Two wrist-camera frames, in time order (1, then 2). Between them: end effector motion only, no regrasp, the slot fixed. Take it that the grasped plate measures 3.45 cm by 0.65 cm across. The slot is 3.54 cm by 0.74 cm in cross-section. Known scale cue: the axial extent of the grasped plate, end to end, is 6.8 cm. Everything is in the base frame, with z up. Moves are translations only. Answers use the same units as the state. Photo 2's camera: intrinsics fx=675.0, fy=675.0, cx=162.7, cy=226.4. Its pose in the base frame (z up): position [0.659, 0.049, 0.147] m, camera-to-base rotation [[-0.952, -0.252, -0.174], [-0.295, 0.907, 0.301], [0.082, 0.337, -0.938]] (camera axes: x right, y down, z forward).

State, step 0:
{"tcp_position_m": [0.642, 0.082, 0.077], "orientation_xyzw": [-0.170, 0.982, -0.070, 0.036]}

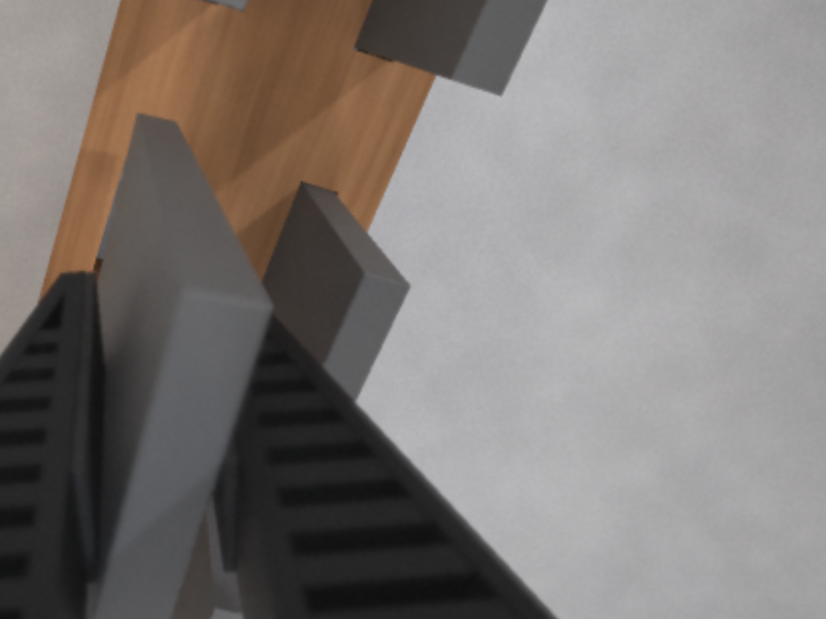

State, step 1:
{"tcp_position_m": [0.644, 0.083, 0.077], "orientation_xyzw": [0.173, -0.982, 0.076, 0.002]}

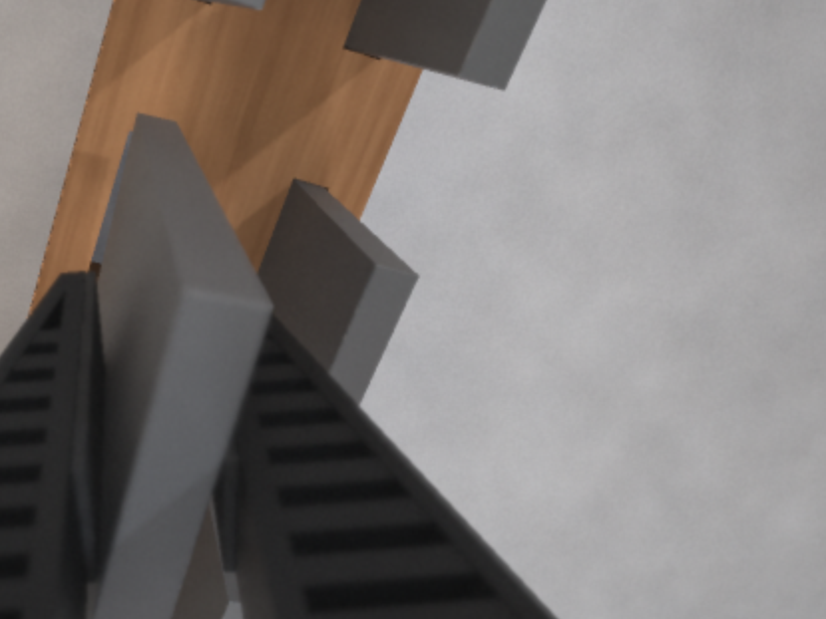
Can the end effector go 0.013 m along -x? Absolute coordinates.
[0.631, 0.083, 0.077]
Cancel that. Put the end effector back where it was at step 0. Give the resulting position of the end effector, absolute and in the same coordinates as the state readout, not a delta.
[0.642, 0.082, 0.077]
